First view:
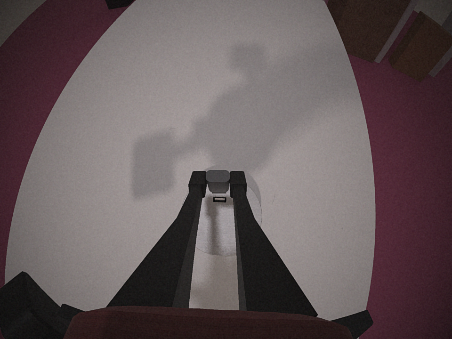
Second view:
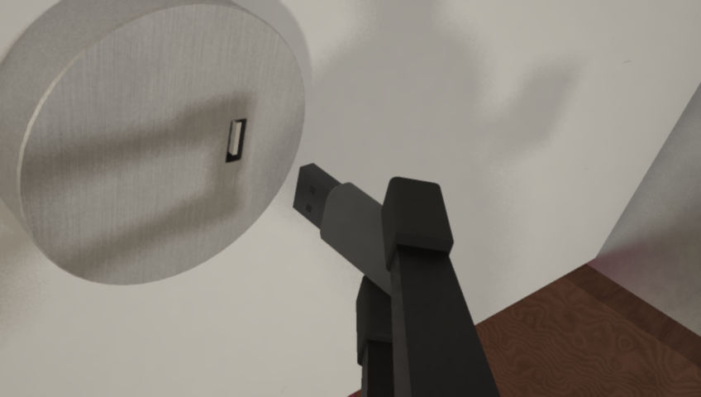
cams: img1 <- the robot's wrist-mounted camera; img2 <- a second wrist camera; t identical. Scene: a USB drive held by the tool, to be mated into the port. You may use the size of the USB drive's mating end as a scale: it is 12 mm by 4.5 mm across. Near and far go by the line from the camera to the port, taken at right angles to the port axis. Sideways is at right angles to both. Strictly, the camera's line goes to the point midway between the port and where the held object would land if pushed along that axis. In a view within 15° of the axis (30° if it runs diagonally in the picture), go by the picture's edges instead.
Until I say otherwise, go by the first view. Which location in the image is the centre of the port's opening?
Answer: [219, 199]
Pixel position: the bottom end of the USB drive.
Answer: [219, 191]
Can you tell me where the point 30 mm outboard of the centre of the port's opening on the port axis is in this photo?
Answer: [218, 192]
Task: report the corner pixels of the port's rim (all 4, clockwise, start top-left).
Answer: [213, 196], [226, 197], [226, 202], [212, 201]
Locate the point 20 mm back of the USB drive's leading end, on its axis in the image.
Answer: [218, 184]
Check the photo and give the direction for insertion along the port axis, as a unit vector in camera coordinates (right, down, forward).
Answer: [0.00, 0.35, 0.94]
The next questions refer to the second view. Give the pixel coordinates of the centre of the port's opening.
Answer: [236, 140]
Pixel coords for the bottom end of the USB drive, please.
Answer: [302, 185]
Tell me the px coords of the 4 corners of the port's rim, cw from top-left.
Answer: [231, 121], [246, 118], [240, 159], [225, 162]
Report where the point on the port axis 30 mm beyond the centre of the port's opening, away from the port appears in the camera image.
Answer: [309, 198]
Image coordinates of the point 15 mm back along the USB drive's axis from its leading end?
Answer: [344, 217]
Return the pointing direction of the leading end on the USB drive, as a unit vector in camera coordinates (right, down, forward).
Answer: [-0.69, -0.51, 0.52]
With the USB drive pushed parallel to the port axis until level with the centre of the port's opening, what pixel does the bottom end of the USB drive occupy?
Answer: [243, 139]
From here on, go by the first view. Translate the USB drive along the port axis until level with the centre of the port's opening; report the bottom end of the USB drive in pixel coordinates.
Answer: [219, 197]
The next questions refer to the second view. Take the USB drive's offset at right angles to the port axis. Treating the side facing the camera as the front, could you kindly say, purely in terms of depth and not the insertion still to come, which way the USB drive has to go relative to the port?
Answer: Toward the front
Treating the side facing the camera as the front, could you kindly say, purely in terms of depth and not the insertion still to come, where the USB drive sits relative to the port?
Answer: Behind it
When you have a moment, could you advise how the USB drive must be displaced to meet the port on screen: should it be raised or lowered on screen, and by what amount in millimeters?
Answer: Lowered, 2 mm
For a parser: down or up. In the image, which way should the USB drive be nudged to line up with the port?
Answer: down
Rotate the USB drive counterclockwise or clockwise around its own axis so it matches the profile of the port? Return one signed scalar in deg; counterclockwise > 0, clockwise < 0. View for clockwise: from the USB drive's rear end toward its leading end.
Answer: -2
